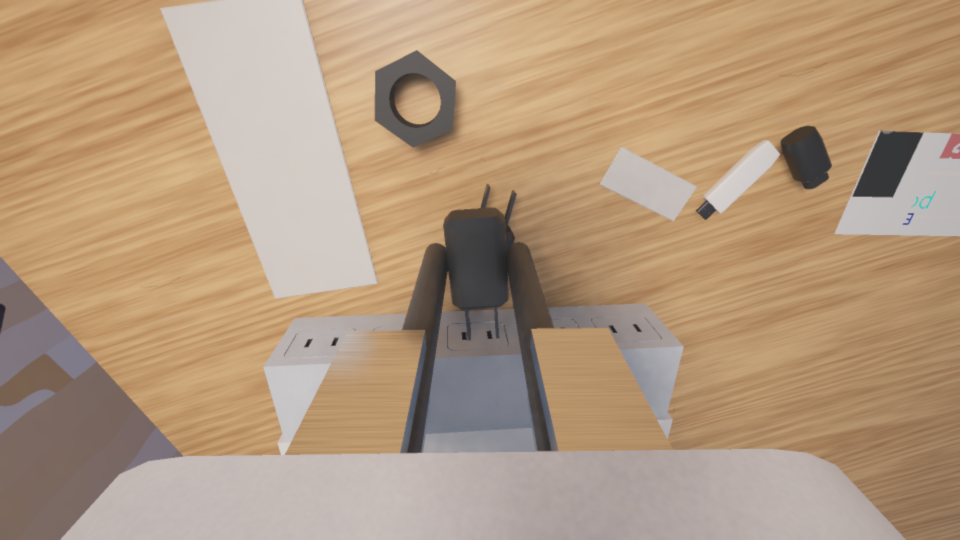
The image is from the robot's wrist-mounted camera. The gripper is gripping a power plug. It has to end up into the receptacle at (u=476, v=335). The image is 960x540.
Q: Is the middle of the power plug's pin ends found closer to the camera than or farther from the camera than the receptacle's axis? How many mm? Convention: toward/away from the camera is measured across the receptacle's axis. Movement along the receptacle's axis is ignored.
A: Closer, 16 mm

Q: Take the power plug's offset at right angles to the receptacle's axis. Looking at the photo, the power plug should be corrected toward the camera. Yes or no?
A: No

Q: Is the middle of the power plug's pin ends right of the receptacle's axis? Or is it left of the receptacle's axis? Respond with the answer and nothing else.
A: Right

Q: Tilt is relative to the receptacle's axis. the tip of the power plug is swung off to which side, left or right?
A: right

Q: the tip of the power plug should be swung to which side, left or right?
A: left

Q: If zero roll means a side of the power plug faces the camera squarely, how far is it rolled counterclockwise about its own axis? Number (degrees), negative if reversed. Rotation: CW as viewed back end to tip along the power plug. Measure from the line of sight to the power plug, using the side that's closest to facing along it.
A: -1.7

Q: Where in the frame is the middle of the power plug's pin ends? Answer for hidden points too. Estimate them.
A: [483, 336]

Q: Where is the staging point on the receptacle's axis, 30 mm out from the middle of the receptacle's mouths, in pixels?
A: [476, 281]

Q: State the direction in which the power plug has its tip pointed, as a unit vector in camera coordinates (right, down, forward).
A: [0.07, 0.90, 0.42]

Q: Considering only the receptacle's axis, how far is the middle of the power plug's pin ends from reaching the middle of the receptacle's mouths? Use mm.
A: 11 mm

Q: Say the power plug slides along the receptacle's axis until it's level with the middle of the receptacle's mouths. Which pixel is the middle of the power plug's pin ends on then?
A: [483, 355]
